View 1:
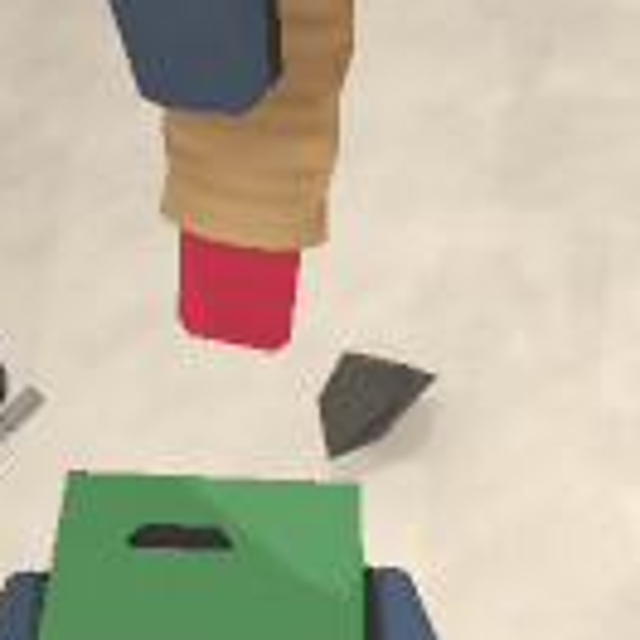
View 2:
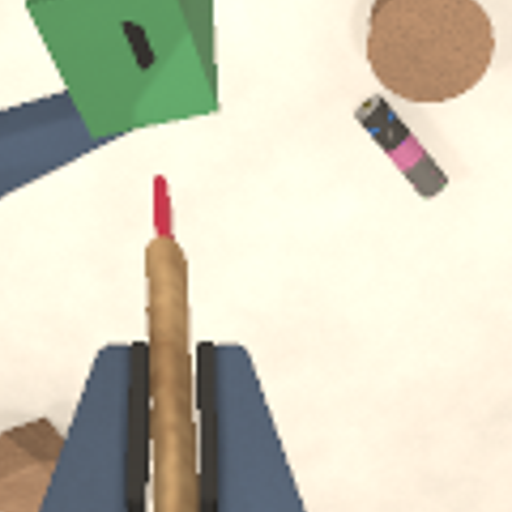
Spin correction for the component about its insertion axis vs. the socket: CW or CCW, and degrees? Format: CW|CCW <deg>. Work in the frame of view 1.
CCW 10
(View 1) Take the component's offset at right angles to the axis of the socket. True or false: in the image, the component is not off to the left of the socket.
True
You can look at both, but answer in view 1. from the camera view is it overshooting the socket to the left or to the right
to the right
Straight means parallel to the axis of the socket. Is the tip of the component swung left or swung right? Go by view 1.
It's swung left.
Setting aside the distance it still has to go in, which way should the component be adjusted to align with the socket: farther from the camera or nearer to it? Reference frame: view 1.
Nearer
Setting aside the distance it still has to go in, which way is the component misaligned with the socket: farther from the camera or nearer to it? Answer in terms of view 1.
Farther
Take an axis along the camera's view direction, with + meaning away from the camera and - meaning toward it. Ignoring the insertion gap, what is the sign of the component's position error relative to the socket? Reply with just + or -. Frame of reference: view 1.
+
